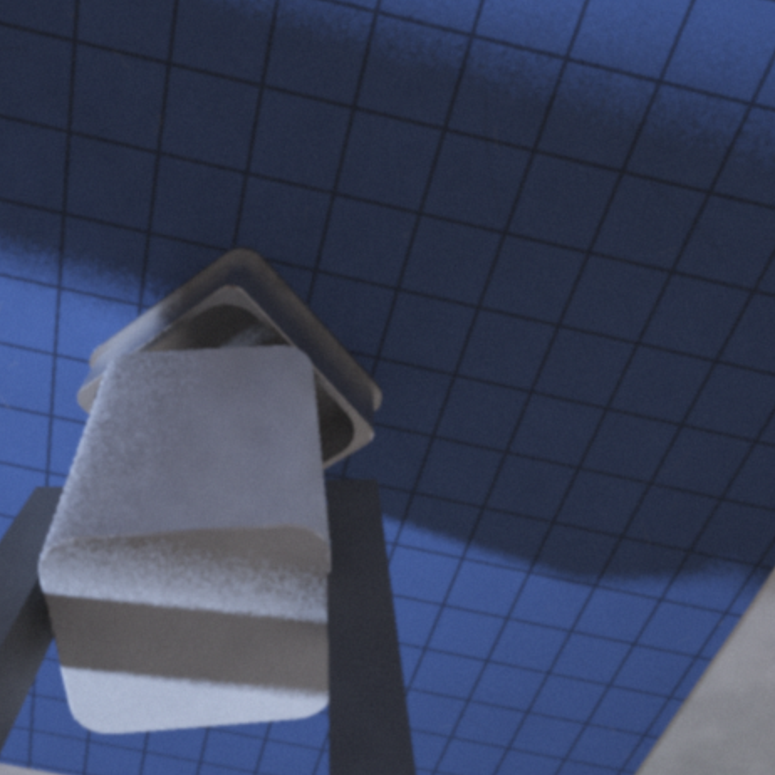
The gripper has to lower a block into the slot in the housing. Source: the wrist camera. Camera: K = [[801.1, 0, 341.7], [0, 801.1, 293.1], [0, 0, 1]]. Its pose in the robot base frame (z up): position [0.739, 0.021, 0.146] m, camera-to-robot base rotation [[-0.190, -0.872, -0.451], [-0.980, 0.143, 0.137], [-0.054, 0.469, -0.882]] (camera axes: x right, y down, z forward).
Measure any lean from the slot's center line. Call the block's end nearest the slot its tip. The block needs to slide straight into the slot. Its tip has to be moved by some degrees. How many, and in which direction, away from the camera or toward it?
4 degrees, toward the camera.
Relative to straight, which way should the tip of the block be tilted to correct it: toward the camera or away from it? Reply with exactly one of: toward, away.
toward
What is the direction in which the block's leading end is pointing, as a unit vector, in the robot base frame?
[-0.01, 0.14, -0.99]
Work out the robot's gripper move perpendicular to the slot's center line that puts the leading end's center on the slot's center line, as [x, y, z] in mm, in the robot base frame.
[-1.0, -0.6, 0.0]
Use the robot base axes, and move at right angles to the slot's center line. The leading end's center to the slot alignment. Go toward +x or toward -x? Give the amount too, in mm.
-x, 1.0 mm
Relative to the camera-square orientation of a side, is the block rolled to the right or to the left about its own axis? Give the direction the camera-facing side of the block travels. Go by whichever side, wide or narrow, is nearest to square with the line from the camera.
Left
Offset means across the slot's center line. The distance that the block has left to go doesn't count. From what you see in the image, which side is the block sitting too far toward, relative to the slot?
The left
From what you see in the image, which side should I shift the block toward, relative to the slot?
The right
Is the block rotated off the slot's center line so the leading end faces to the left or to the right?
Left
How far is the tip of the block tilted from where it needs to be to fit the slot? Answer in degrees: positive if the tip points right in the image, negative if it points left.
-7°
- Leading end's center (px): (215, 434)
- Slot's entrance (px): (224, 417)
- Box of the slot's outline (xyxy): [79, 290, 369, 525]
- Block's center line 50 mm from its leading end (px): (200, 590)
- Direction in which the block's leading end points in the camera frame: [-0.08, -0.44, 0.90]
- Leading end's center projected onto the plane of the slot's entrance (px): (221, 414)
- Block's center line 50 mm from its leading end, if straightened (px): (165, 596)
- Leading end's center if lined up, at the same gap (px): (218, 437)
